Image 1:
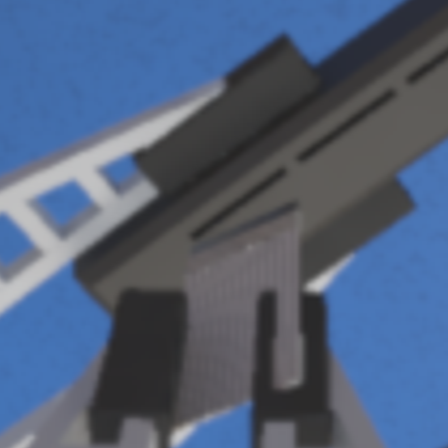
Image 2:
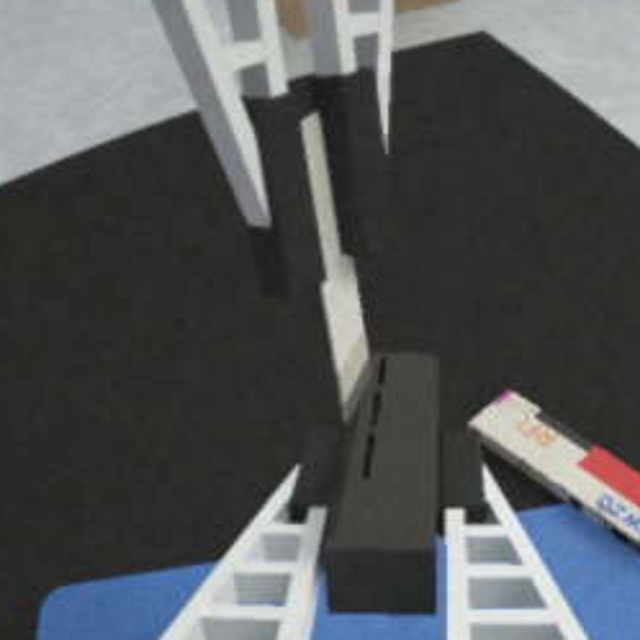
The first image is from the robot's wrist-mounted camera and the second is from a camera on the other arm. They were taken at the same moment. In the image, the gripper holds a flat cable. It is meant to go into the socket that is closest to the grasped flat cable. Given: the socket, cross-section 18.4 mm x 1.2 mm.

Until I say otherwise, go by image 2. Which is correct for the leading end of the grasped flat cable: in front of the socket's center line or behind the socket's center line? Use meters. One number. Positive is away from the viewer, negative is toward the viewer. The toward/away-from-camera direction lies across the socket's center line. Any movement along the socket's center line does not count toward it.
+0.0008

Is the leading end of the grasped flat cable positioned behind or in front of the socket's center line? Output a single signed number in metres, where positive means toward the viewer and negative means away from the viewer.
-0.0008

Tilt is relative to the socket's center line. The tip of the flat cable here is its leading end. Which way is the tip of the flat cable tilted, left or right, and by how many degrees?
Right, 6.6 degrees

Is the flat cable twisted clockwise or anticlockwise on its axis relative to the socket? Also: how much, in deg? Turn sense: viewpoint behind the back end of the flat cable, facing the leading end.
Clockwise, 9.6 deg

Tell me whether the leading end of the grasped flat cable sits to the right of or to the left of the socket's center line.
Left

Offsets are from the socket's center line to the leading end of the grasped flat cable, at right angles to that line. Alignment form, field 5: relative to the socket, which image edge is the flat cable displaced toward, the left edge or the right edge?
Left edge

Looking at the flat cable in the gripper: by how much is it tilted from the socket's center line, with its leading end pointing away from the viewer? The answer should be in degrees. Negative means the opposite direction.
+6.6

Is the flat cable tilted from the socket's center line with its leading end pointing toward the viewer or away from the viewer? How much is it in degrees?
Away, 6.6 deg

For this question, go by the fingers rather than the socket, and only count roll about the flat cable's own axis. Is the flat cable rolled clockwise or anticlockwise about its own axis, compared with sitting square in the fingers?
Anticlockwise
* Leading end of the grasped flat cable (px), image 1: [244, 225]
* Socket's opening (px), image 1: [238, 204]
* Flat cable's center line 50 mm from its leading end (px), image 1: [230, 395]
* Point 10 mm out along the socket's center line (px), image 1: [246, 230]
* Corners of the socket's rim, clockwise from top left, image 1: [189, 235], [282, 167], [287, 173], [194, 240]
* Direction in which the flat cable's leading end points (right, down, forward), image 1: [0.05, -0.47, 0.88]
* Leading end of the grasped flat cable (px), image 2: [358, 396]
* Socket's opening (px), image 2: [368, 453]
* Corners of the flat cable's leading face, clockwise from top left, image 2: [367, 372], [371, 372], [348, 423], [344, 423]
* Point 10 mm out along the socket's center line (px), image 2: [366, 406]
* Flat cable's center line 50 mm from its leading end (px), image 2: [314, 133]
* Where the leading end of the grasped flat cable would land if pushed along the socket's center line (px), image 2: [360, 451]
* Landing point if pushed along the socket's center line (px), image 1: [235, 195]
